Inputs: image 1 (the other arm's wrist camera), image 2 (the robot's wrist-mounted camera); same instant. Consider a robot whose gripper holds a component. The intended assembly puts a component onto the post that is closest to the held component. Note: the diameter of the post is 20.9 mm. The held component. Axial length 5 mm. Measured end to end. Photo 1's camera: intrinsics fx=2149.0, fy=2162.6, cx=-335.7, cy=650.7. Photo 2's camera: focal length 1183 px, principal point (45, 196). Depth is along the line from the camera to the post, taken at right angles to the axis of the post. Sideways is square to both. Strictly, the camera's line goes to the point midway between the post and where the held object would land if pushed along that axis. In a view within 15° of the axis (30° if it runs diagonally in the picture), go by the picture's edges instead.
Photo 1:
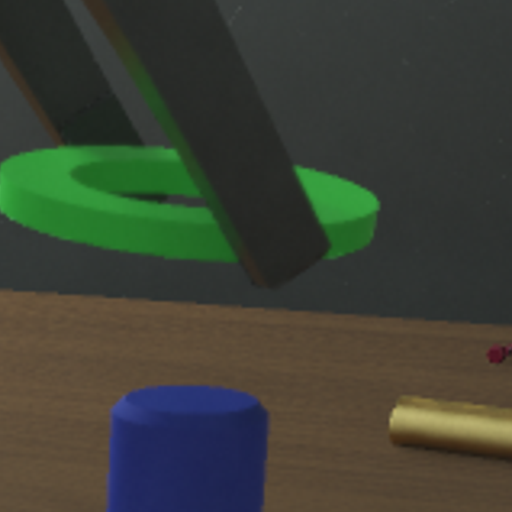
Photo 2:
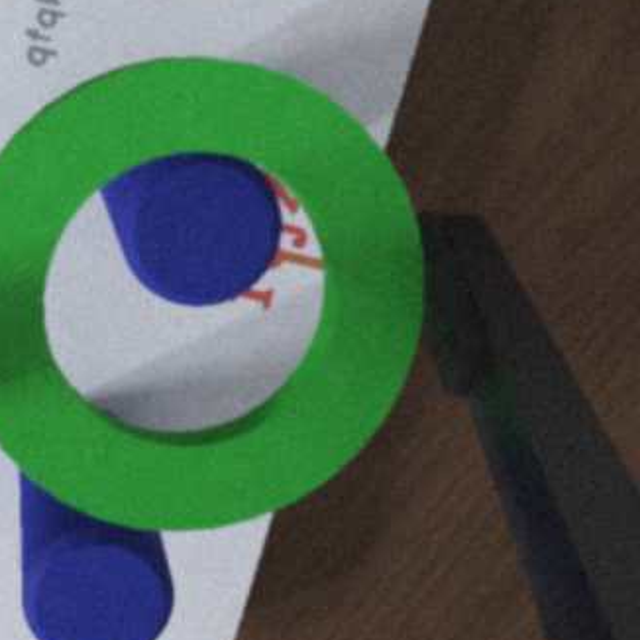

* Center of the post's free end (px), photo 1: (190, 399)
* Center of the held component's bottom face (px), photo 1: (181, 217)
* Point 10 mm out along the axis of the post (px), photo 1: (194, 325)
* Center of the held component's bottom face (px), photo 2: (183, 291)
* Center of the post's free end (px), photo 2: (203, 231)
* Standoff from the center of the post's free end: 23.4 mm
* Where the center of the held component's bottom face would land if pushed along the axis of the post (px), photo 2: (156, 237)
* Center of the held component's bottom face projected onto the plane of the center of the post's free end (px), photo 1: (171, 390)

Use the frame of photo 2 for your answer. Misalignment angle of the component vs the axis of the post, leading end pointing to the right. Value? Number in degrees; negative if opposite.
-6

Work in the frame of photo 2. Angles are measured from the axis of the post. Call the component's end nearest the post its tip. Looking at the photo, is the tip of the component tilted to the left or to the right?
To the left.

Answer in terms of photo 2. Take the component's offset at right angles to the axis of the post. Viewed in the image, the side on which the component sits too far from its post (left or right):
Left

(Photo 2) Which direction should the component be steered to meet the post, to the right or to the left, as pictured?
It should be steered to the right.
